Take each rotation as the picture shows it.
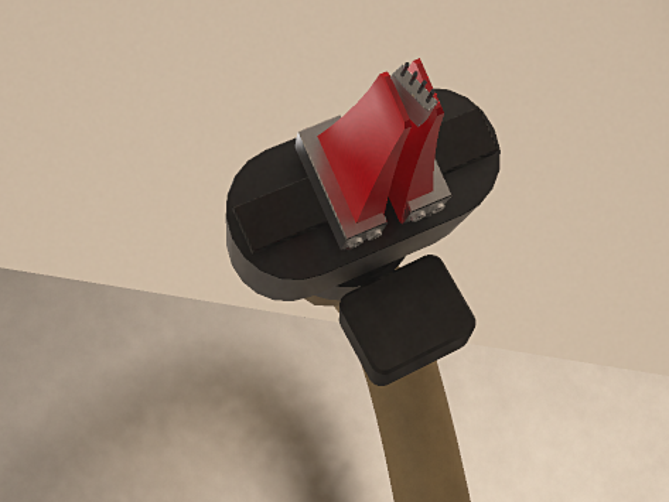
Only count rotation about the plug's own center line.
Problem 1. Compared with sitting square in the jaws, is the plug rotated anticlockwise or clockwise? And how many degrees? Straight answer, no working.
Anticlockwise, 21 deg
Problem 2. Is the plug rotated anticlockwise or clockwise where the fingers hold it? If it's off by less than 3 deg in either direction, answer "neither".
Anticlockwise
